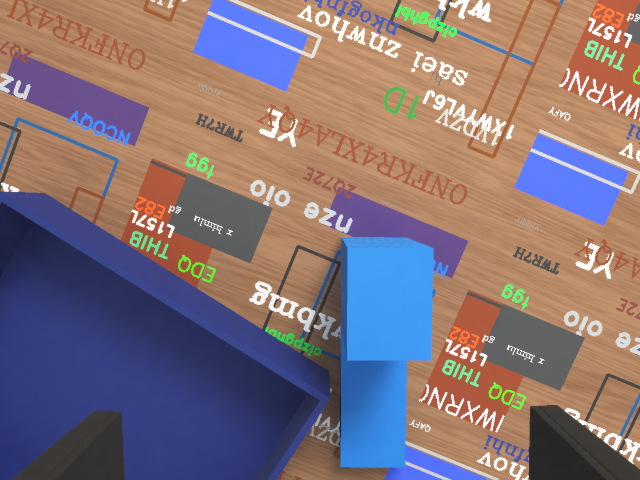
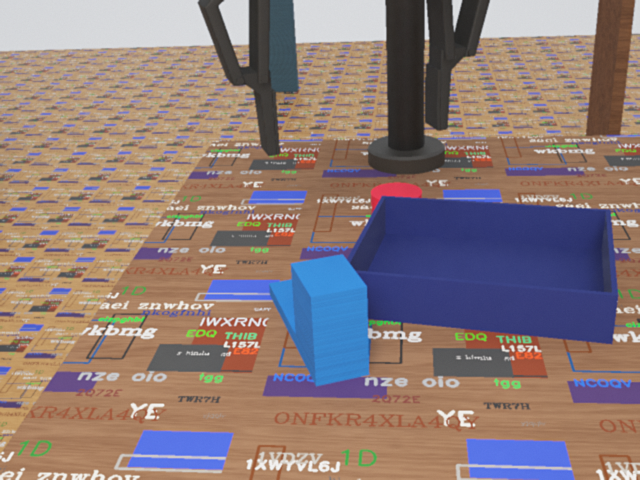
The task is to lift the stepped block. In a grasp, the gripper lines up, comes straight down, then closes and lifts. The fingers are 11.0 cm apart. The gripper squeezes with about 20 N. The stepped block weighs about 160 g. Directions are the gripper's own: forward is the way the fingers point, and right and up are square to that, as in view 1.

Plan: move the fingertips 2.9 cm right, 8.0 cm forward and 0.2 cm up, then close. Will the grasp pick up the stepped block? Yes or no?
No

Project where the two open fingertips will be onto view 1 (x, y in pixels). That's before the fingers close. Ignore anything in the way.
(265, 347) and (514, 344)
